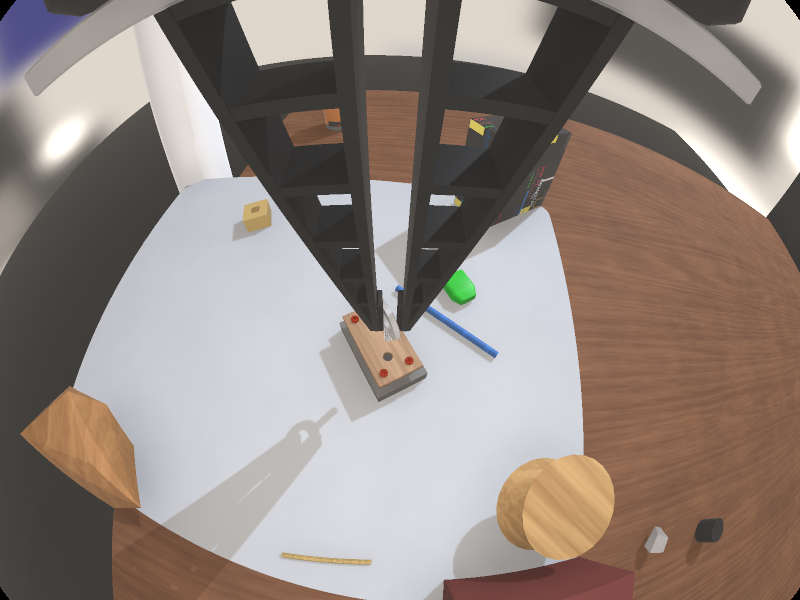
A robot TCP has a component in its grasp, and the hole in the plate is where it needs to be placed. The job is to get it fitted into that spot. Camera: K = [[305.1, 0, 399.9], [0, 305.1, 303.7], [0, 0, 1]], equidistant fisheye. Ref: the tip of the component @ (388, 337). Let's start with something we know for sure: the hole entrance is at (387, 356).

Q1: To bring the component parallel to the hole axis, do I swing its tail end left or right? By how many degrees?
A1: 0°
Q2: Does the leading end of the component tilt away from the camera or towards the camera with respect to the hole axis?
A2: away
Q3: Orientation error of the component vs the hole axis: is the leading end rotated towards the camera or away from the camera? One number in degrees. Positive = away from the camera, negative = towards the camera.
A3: +4
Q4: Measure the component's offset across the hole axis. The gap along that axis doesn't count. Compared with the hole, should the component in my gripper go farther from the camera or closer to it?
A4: It should go closer to the camera.
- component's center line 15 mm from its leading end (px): (388, 325)
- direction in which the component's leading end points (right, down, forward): [-0.04, 0.47, 0.88]
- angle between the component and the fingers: 3°
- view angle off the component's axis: 21°
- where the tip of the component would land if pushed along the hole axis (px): (388, 351)
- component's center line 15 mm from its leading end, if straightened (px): (387, 323)
